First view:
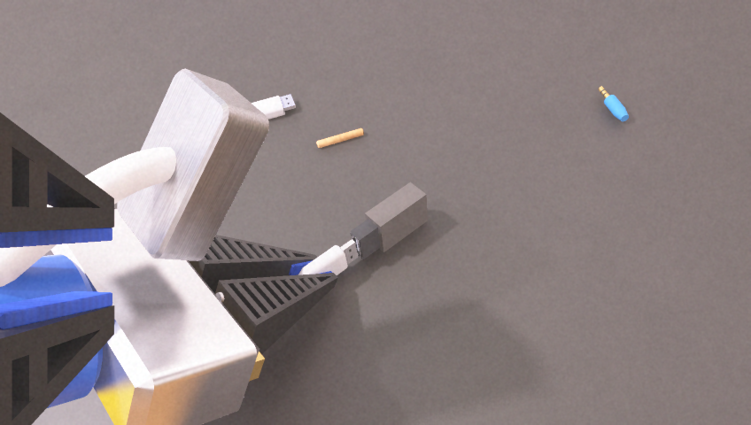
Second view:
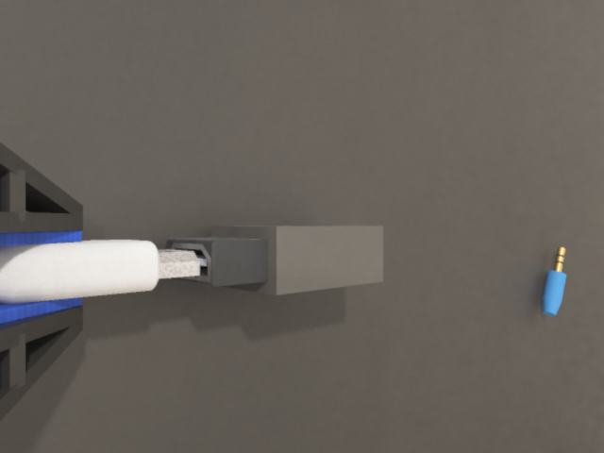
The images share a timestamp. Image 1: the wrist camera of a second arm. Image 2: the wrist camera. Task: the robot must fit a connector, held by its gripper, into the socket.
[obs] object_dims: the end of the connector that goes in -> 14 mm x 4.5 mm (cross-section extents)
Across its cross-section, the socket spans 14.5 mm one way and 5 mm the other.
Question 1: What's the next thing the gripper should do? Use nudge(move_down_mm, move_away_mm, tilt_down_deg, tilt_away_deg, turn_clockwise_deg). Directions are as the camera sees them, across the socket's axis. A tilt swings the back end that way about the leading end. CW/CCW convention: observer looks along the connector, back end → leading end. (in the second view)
nudge(0.0, 0.0, 0, 0, 0)
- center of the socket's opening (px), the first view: [356, 246]
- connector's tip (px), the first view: [354, 247]
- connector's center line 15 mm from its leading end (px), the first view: [333, 262]
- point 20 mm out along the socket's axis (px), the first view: [328, 265]
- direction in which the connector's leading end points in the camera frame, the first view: [0.76, -0.53, 0.37]
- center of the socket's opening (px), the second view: [187, 261]
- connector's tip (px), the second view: [181, 261]
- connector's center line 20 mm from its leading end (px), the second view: [79, 267]
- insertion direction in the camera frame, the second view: [0.72, 0.00, 0.69]
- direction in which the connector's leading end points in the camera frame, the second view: [0.72, 0.00, 0.69]
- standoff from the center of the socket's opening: 1.5 mm
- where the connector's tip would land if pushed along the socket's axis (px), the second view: [187, 261]
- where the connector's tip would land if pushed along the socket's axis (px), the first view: [356, 246]
